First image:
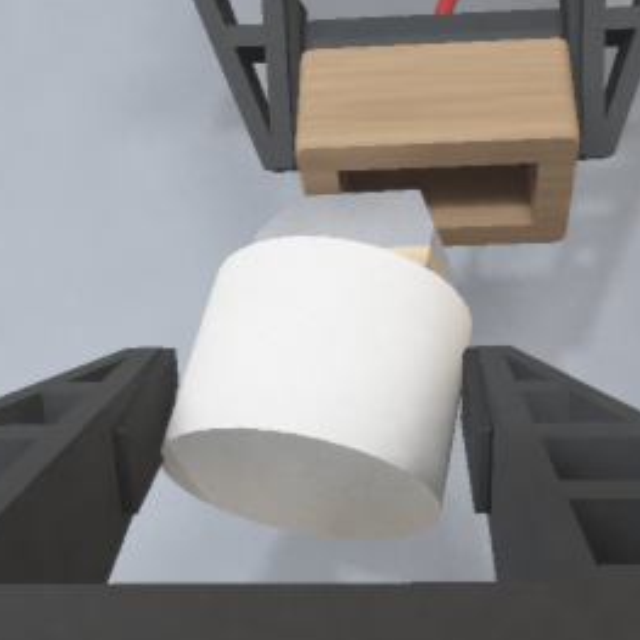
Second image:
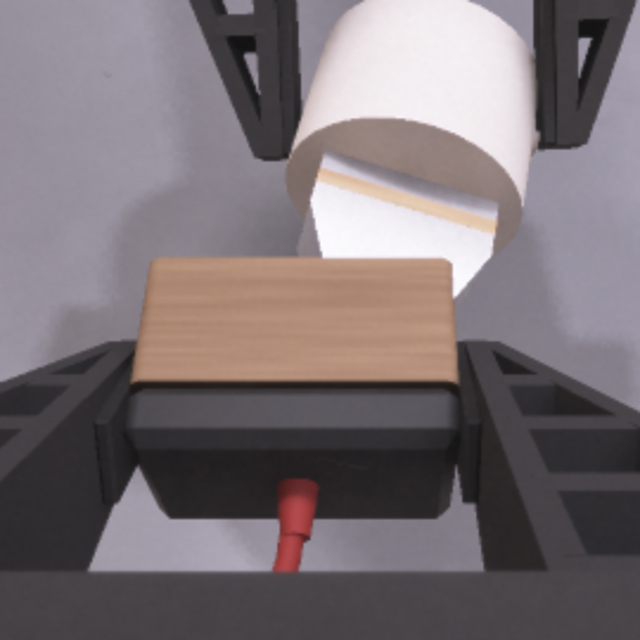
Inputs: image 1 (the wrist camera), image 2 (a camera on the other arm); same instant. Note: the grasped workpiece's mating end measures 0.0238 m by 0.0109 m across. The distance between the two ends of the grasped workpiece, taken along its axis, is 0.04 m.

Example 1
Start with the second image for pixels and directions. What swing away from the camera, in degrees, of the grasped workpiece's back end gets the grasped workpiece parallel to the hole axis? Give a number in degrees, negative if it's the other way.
1

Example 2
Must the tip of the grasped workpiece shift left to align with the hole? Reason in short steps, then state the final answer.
Tip at (381, 295), hole at (306, 309)
Gap along the axis ≈ 2.0 mm
Pushed straight in, it lands at (381, 308)
Its miss has a component of 75.1 px right
Scale that way ≈ 7.97 px/mm
Offset = 75.1 / 7.97 = 9.4 mm
Answer: yes

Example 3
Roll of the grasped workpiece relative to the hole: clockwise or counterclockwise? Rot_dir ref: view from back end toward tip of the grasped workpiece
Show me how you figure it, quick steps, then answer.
Across its tip, its midline runs from (317, 276) to (444, 314)
Matched to the hole, that would run from (316, 285) to (447, 305)
So it's rolled about 14° counterclockwise
Answer: counterclockwise

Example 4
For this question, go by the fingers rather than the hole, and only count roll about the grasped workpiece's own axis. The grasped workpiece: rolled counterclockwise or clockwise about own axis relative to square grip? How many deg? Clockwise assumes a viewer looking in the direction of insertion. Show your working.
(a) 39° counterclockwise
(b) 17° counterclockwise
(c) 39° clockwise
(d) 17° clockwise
Across its tip, its midline runs from (317, 276) to (444, 314)
Square in the fingers, that would run from (317, 287) to (447, 303)
So it's rolled about 17° counterclockwise
Answer: b
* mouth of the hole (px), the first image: (438, 198)
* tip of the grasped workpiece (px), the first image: (367, 211)
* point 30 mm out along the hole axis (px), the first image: (444, 400)
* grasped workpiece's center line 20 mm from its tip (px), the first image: (335, 340)
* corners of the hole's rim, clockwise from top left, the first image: (336, 170), (538, 162), (532, 224), (347, 231)
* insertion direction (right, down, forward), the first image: [0.00, -0.86, 0.50]
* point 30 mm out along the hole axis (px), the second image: (315, 135)
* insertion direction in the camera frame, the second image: [0.00, 0.84, -0.54]
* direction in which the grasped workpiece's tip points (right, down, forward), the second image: [-0.18, 0.83, -0.53]
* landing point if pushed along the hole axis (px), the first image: (367, 200)

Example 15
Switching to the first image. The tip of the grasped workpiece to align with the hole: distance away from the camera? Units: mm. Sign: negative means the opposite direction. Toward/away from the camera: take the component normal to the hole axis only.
-0.2
